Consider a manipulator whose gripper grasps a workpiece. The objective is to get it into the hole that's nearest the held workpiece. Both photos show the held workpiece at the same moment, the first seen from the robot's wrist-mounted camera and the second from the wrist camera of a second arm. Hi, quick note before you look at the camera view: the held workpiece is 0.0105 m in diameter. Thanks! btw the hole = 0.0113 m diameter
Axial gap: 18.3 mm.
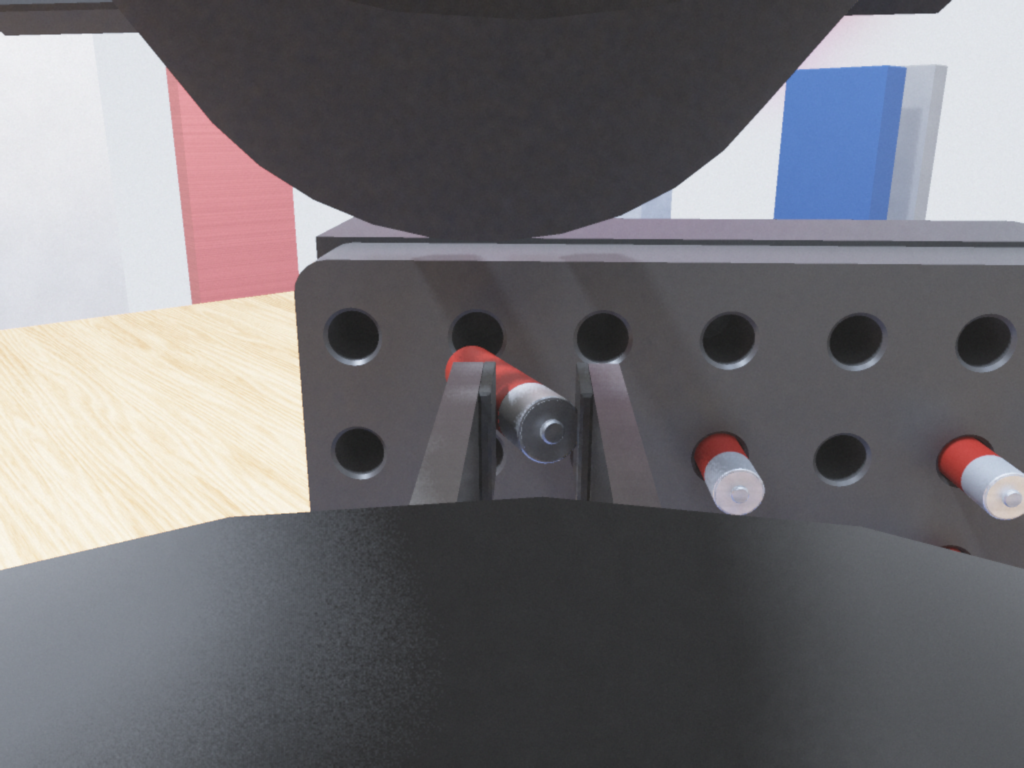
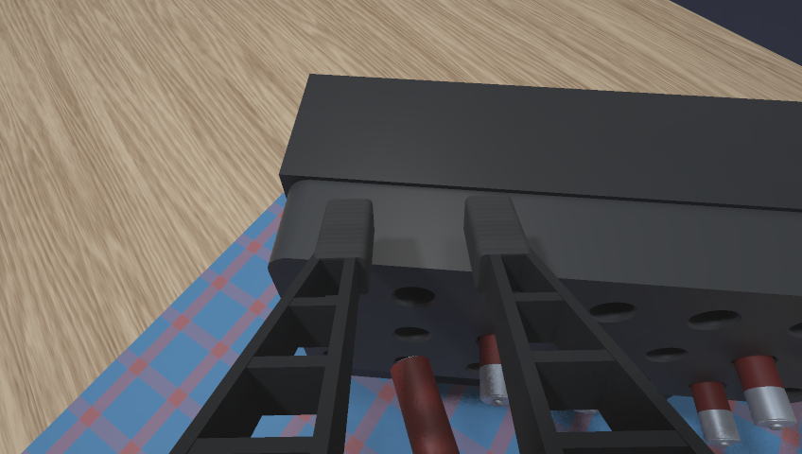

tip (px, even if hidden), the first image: x=470, y=371
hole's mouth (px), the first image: x=477, y=338
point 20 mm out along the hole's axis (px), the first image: x=470, y=363
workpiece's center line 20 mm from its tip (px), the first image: x=501, y=394
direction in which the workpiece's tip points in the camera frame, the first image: [-0.32, -0.21, 0.92]
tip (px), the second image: x=409, y=364
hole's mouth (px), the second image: x=414, y=297
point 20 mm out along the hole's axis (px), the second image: x=409, y=368
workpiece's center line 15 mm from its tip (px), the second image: x=426, y=421
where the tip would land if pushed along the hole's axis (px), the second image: x=413, y=301
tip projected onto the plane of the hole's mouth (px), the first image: x=476, y=348
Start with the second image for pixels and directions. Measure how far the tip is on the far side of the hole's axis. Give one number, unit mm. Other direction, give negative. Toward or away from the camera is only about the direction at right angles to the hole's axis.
2.3
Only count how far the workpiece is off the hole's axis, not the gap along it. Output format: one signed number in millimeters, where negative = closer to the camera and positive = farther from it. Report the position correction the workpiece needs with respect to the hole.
-2.3
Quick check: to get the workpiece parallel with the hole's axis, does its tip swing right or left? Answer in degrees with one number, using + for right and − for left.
20
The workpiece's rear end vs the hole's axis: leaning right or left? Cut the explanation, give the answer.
right
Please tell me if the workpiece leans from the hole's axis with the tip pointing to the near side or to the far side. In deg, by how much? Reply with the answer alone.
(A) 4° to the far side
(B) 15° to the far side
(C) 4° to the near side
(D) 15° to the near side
A
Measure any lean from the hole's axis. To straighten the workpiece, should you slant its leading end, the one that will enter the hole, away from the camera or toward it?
toward
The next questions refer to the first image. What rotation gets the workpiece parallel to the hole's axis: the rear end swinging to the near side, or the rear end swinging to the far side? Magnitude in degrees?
10° to the far side
